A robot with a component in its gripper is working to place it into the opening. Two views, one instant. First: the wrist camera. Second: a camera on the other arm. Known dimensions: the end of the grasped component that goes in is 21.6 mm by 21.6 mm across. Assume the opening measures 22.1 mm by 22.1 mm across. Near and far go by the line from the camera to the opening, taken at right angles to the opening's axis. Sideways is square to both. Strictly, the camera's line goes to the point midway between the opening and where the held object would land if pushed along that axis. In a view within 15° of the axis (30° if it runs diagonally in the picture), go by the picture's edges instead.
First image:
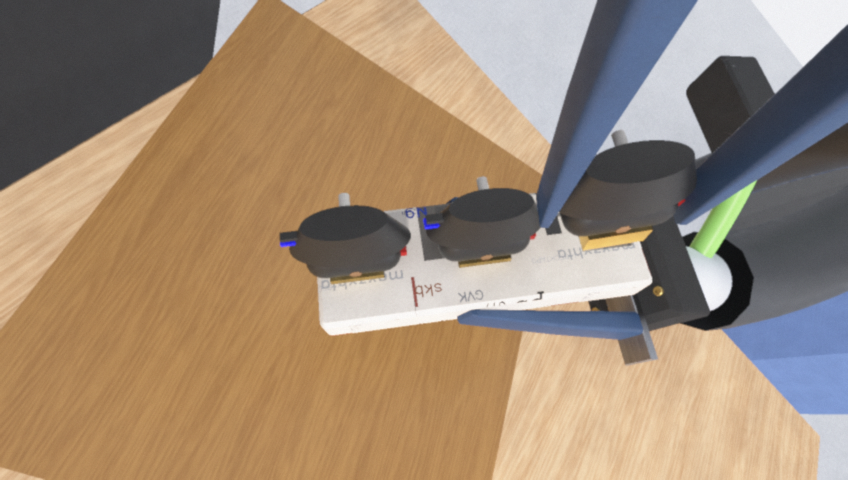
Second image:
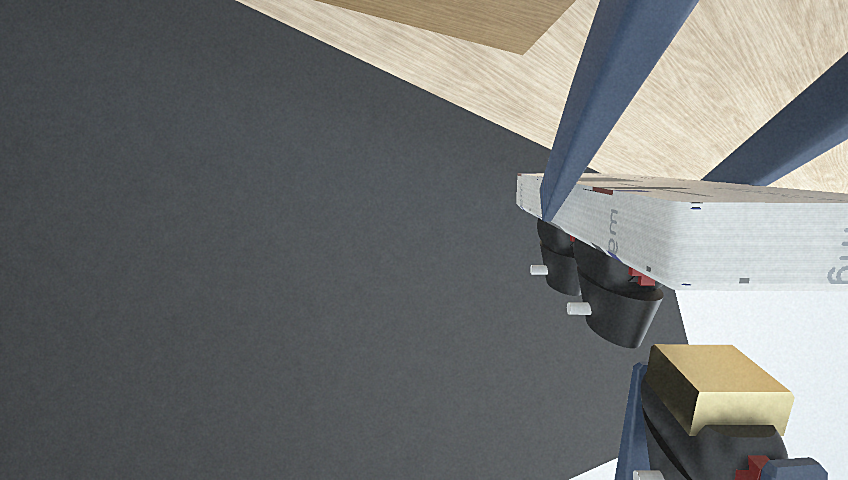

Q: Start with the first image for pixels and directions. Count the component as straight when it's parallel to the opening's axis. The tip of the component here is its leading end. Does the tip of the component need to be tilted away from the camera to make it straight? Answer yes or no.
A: no
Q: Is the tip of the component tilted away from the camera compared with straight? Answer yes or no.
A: yes
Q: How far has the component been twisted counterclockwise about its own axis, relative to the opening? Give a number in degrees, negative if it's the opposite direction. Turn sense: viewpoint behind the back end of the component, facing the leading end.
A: 0
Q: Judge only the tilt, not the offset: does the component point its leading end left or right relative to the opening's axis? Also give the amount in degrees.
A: Right, 4°
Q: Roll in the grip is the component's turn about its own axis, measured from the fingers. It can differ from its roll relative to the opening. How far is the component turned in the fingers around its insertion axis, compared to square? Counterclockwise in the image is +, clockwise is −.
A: 6°
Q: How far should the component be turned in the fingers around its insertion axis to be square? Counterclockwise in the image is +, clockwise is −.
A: -6°
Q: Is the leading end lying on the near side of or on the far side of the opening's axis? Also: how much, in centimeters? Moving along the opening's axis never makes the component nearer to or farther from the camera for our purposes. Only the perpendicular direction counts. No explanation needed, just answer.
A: Near side, 1.39 cm
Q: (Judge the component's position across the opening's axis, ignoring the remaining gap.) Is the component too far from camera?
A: No
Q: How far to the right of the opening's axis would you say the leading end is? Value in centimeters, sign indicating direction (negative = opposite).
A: -0.04
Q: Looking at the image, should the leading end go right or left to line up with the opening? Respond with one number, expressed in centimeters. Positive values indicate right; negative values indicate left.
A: +0.04
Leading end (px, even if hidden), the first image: [603, 219]
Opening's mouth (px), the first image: [600, 225]
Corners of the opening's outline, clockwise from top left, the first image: [569, 205], [617, 199], [633, 245], [582, 252]
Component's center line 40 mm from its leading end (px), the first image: [638, 163]
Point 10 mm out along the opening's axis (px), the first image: [609, 215]
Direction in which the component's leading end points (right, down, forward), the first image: [0.11, 0.36, 0.92]
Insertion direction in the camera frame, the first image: [-0.01, 0.38, 0.92]
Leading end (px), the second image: [717, 366]
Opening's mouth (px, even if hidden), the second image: [726, 272]
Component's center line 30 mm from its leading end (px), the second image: [694, 466]
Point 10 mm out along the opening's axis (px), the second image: [720, 318]
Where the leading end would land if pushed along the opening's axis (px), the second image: [730, 260]
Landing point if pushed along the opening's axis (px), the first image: [580, 246]
